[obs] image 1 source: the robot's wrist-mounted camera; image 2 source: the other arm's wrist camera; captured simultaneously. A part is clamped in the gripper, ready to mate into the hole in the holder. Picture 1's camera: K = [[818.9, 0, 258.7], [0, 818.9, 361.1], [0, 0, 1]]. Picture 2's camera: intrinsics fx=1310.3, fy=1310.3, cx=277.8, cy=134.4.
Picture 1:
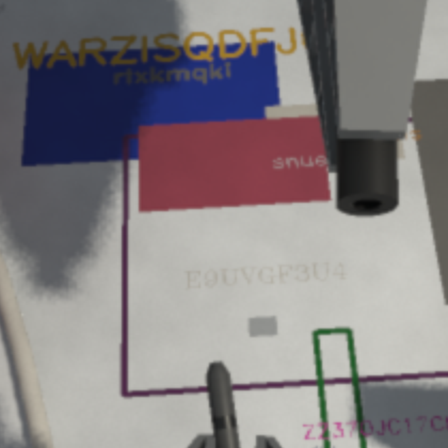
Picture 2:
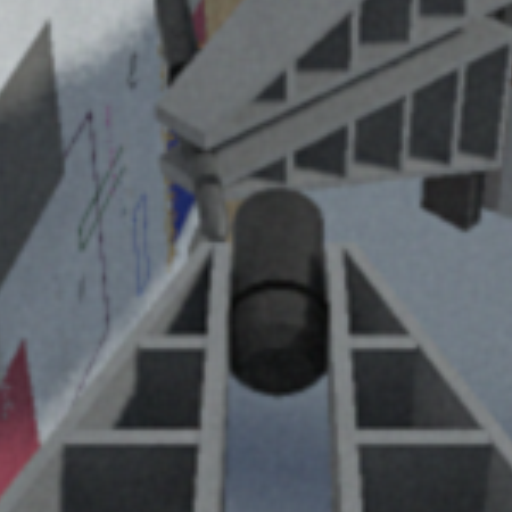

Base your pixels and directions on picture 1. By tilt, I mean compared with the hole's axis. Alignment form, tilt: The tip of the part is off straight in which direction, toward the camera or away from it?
The tip is off straight by 11° toward the camera.

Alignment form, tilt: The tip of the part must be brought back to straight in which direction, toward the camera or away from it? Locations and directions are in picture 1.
The tip must be brought back 11° away from the camera.

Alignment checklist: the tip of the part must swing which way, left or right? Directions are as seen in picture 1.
right

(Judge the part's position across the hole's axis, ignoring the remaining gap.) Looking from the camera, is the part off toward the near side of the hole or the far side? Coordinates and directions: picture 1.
Far side

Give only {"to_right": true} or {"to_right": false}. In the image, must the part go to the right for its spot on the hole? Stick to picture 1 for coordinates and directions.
{"to_right": true}
